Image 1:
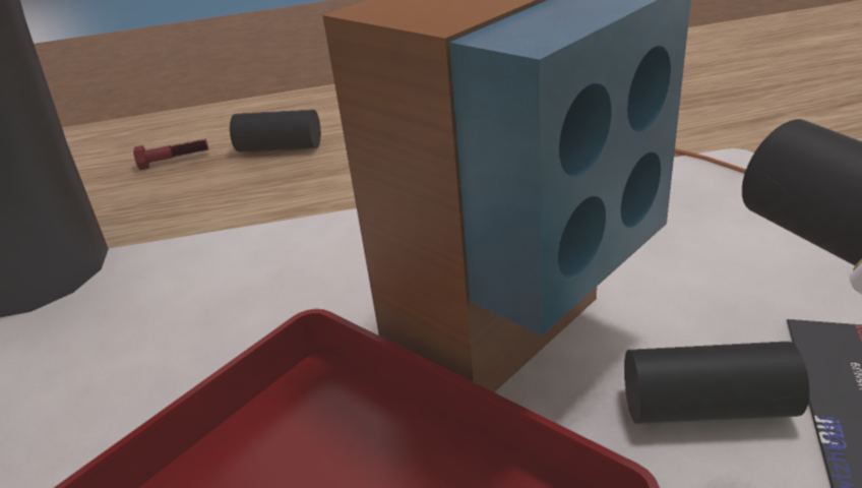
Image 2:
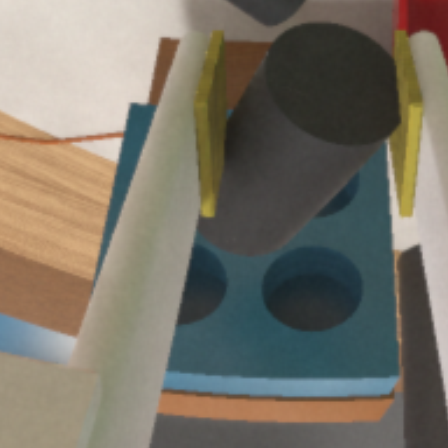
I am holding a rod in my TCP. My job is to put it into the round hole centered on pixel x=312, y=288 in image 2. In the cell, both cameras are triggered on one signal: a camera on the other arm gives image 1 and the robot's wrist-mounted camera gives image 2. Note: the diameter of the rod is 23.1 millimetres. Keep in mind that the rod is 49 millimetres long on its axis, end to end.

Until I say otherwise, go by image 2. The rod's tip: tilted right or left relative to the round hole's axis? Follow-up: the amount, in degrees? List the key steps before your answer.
Tip at (244, 204)
30 mm back along its center line: (295, 138)
If it were straight, that would be at (233, 133)
The difference has a component of 61.6 px right
At about 6.07 px/mm, that's 61.6 / 6.07 = 10.1 mm
Its tail end leans asin(10.1 / 30) = 20° that way, so its tip points left
So: Left, 20°
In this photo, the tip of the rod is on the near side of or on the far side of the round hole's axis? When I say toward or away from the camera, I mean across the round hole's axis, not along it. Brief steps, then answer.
Image 2: tip at (244, 204), round hole at (312, 288)
Image 1: tip at (779, 167), round hole at (586, 131)
Let g be the gap along the axis, d the offset away from image 2's camera, and s the offset to the right in image 2
s ≈ -13.3 mm
In image 2 it looks 16.9 mm out along the axis: 0.31 g + 0.95 d + 0.11 s = 16.9
In image 1 it looks 44.1 mm out along the axis: 0.88 g + 0.26 d - 0.4 s = 44.1
Solving: g = 42.4 mm, d = 5.5 mm
So: Far side
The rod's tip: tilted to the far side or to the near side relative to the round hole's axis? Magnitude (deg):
Far side, 1°
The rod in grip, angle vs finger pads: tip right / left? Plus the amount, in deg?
Left, 20°
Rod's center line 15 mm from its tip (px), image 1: (838, 194)
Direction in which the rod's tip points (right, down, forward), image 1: [-0.45, -0.46, 0.76]
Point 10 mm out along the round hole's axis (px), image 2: (312, 275)
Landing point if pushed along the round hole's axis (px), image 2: (254, 271)
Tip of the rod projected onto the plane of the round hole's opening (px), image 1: (614, 127)
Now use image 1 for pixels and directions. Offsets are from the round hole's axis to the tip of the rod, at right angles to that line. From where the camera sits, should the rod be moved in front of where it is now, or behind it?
in front
